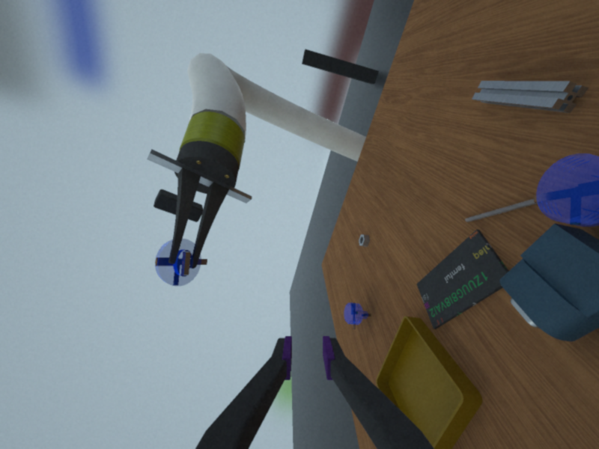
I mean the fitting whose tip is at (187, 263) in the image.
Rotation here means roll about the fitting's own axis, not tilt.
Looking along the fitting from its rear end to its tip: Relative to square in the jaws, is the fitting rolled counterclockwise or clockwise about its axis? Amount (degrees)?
clockwise, 14°
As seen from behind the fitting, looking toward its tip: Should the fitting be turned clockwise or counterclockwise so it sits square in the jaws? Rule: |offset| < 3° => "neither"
counterclockwise
